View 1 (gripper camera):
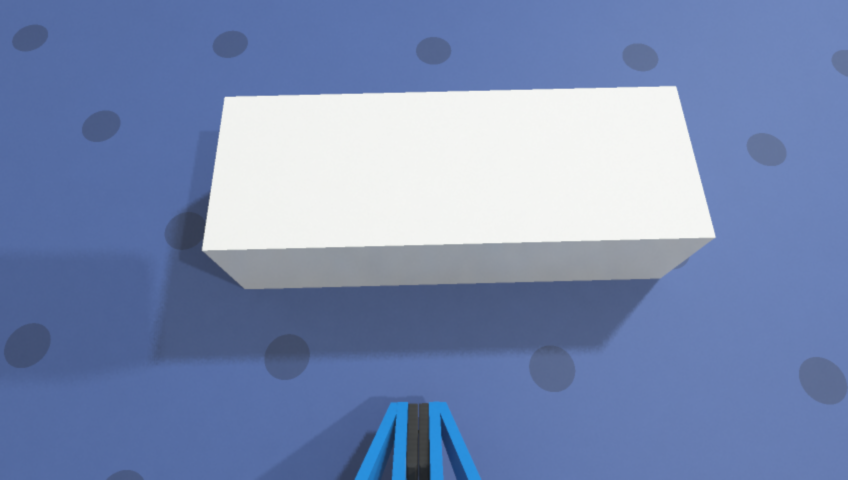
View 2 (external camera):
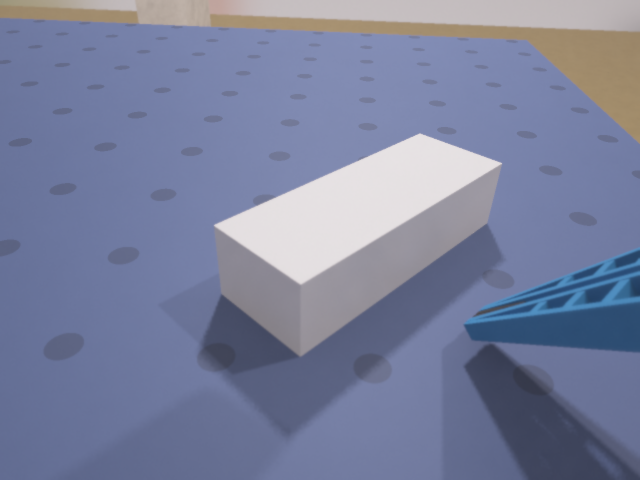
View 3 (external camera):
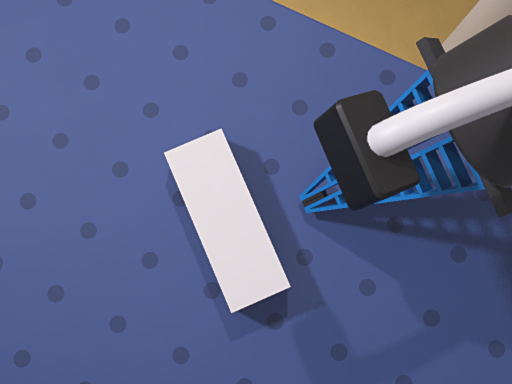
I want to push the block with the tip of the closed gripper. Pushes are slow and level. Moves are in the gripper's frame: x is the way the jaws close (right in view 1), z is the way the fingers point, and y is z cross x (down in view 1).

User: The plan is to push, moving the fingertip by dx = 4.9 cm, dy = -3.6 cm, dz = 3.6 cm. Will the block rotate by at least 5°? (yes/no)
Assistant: yes

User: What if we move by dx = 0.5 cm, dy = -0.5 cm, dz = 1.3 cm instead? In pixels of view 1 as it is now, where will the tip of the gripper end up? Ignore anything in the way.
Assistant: [437, 356]
